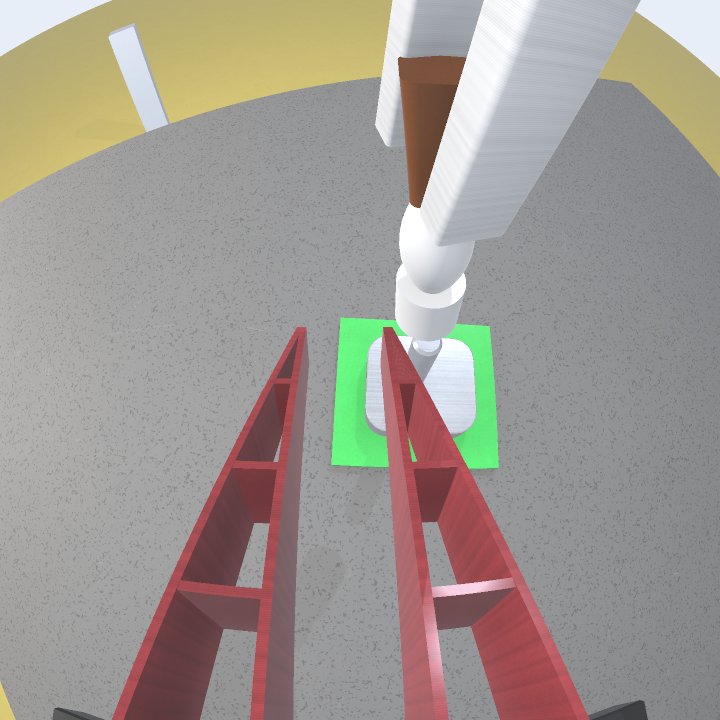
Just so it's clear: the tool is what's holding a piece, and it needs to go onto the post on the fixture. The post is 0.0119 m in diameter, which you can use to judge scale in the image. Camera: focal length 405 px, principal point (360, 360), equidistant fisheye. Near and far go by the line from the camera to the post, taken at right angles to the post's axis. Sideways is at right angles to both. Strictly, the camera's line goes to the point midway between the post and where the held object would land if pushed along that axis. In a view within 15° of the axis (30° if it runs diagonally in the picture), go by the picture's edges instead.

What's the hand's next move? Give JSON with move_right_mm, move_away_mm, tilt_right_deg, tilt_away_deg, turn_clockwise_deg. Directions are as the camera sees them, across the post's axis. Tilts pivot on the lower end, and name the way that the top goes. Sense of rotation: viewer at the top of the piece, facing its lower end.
{"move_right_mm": 4.1, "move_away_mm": 4.4, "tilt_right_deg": 7, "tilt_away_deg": -3, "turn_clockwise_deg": 0}
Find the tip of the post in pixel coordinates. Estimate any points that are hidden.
(428, 340)
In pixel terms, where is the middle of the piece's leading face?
(426, 314)
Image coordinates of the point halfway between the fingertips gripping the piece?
(435, 173)
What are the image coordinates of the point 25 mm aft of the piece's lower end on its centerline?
(433, 264)
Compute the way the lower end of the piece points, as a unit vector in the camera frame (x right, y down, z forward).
[0.06, 0.46, 0.89]
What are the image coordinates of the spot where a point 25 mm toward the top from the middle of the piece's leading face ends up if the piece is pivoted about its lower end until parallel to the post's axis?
(441, 271)
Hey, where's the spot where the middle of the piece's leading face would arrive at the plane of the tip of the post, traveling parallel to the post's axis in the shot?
(414, 346)
